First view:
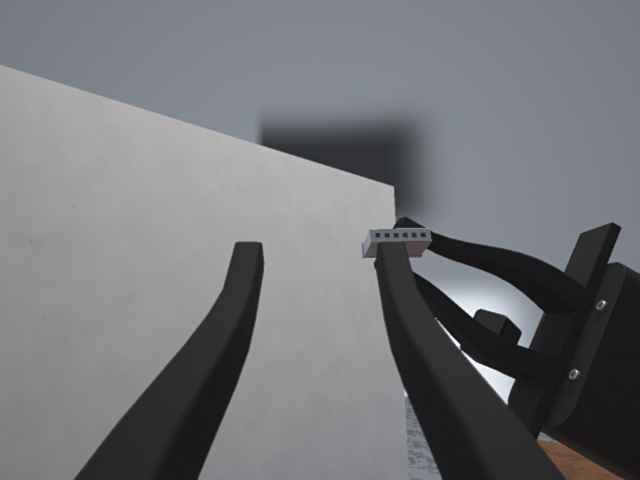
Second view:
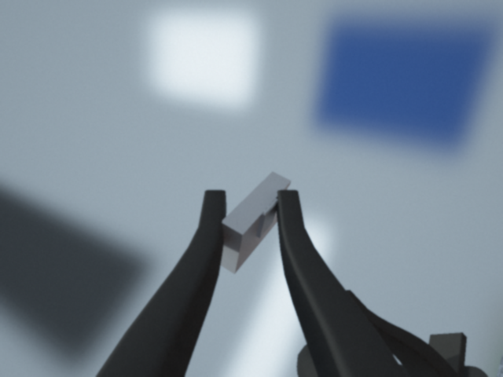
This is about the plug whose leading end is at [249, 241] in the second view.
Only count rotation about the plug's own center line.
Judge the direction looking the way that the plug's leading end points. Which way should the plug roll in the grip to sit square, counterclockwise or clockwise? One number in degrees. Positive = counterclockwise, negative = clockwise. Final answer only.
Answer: 32
